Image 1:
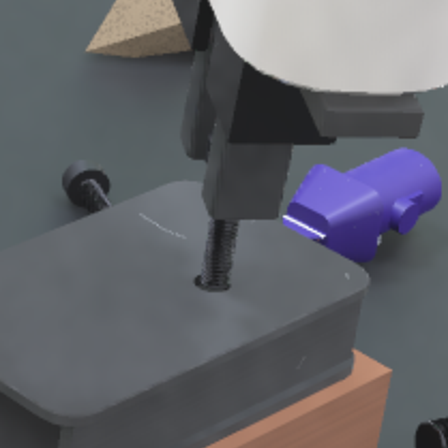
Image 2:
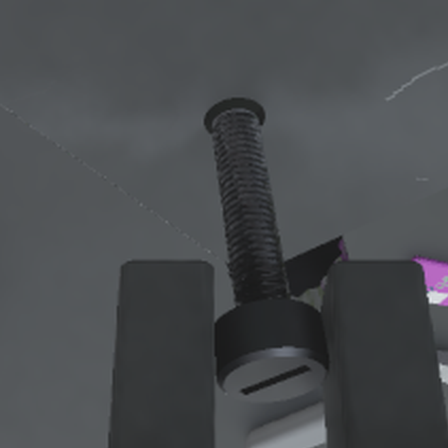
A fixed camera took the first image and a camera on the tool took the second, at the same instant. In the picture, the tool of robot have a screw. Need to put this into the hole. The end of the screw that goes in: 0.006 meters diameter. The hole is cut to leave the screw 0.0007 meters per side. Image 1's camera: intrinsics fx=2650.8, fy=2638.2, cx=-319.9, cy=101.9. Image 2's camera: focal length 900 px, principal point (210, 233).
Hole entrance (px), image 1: (211, 283)
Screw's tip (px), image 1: (214, 282)
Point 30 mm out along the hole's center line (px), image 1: (232, 154)
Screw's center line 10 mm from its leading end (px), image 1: (221, 240)
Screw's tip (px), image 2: (235, 123)
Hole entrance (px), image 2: (234, 119)
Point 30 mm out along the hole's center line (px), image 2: (269, 341)
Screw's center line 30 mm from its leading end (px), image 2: (269, 345)
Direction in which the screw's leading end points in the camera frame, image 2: [-0.10, -0.82, 0.57]
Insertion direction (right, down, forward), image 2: [-0.10, -0.82, 0.57]
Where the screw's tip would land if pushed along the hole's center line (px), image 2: (234, 122)
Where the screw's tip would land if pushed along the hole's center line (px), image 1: (214, 283)
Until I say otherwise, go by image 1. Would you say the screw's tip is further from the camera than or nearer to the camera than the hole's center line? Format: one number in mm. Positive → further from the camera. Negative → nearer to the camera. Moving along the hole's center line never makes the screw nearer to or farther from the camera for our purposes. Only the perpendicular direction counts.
0.2
